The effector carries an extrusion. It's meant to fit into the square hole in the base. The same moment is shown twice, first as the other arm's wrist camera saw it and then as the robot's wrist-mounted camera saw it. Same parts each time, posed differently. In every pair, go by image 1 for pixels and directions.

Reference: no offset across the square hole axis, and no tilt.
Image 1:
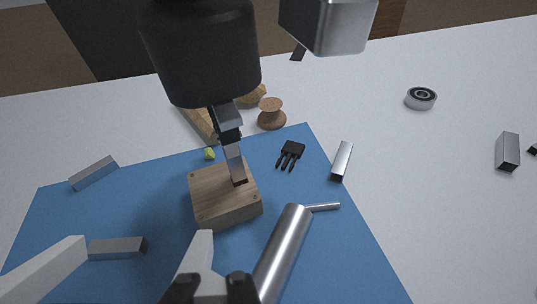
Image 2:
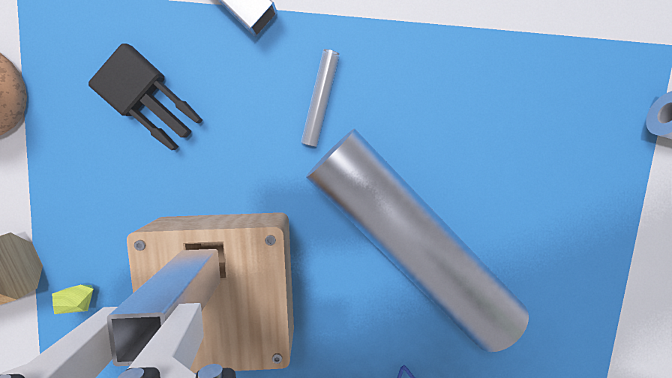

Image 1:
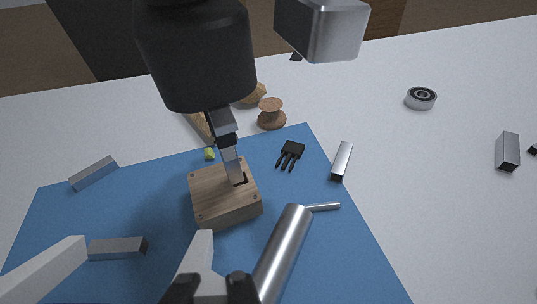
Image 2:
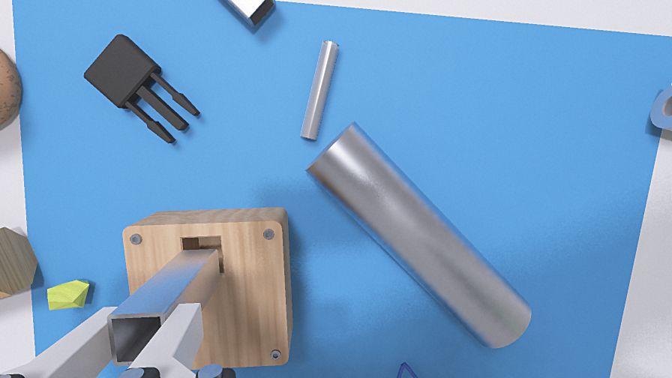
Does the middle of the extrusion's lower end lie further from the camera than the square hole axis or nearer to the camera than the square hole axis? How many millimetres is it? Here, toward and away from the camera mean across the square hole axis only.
0.4 mm nearer

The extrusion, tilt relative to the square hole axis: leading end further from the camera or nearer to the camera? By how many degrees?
0 deg

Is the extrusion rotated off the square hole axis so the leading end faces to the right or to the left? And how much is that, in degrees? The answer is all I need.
0 deg

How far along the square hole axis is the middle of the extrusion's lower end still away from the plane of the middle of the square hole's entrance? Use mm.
4.2 mm
